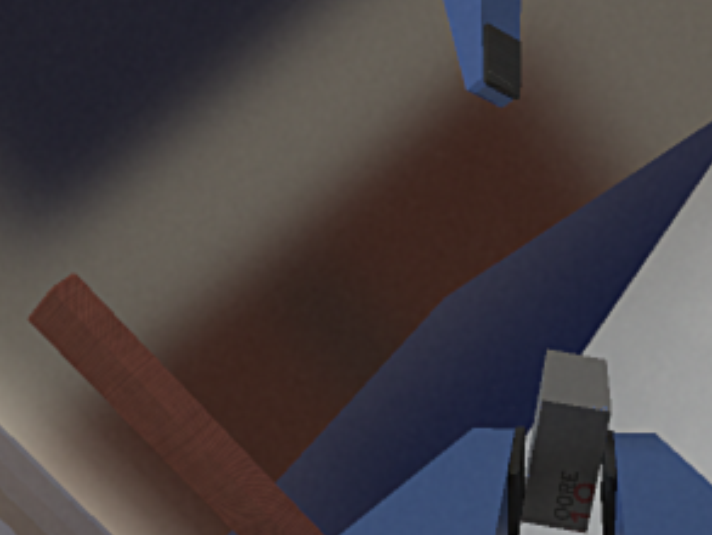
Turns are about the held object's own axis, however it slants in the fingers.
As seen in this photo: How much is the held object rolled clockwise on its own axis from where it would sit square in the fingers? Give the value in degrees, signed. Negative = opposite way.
9
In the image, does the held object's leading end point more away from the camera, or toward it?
Away
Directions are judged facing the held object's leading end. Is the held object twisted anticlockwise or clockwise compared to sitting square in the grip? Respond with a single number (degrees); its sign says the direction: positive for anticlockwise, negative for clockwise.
9
